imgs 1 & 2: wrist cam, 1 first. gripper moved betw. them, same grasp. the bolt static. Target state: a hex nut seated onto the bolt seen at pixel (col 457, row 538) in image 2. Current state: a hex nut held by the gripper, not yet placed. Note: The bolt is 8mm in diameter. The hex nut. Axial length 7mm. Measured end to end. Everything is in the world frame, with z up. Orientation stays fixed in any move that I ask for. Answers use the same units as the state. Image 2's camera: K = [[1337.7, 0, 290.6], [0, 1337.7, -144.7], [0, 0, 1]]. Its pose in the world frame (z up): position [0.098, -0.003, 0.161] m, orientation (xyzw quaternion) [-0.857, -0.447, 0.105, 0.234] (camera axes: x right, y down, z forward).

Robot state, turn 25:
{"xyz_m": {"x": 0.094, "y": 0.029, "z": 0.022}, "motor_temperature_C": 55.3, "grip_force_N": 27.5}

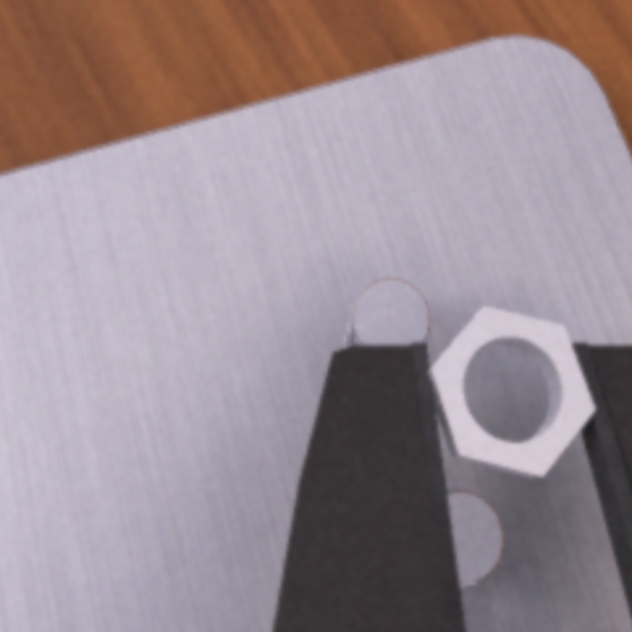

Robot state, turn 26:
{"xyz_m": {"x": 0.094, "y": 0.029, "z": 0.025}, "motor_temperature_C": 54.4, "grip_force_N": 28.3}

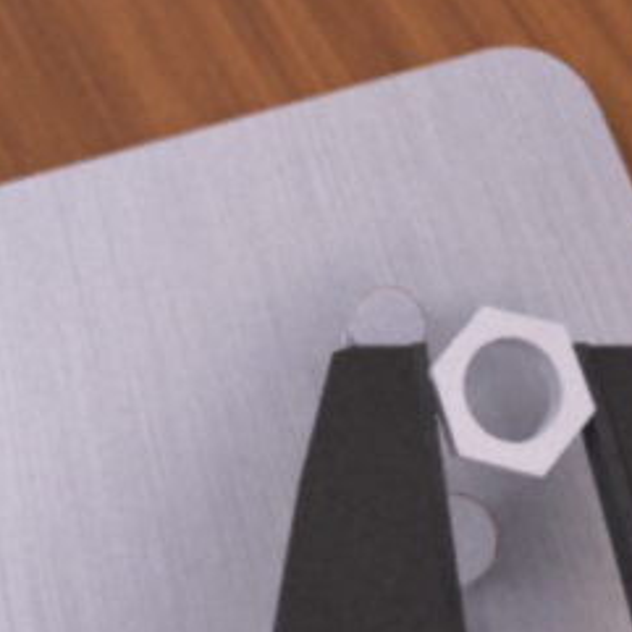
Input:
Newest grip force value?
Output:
28.3 N
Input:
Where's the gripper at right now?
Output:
{"x": 0.094, "y": 0.029, "z": 0.025}
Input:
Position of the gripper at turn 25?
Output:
{"x": 0.094, "y": 0.029, "z": 0.022}
